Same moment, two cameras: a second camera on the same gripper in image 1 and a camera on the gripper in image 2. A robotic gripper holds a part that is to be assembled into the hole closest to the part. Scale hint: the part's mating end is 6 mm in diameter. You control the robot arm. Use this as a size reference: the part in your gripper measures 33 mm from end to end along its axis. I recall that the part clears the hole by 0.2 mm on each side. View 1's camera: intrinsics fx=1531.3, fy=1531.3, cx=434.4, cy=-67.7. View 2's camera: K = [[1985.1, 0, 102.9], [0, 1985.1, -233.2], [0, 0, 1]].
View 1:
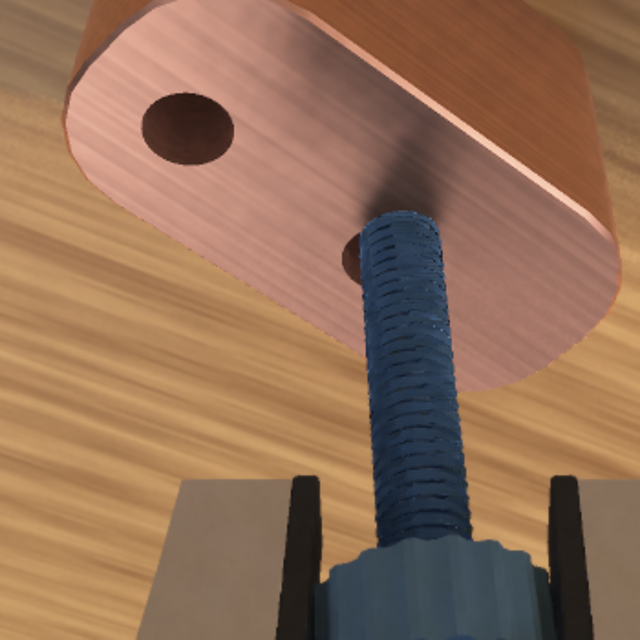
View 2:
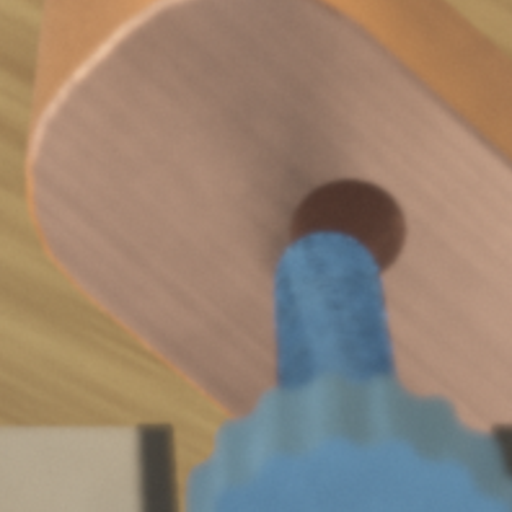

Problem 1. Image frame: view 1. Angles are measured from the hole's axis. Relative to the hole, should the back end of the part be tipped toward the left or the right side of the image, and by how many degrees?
Toward the left side, 4 degrees
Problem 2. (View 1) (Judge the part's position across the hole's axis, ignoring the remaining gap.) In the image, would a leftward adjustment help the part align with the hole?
Yes
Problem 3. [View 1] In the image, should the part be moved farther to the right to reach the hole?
No
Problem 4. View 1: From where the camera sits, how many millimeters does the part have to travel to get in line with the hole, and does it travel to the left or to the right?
1 mm, to the left
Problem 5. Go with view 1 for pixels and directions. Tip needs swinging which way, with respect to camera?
Away from the camera.
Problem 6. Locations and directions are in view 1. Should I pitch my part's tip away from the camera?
Yes.
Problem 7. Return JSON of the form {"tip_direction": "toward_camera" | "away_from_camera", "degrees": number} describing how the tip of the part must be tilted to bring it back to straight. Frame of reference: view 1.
{"tip_direction": "away_from_camera", "degrees": 8}
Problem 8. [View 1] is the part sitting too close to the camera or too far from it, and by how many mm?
too close to the camera, 3 mm
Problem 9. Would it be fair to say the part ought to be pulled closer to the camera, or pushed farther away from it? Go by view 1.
pushed
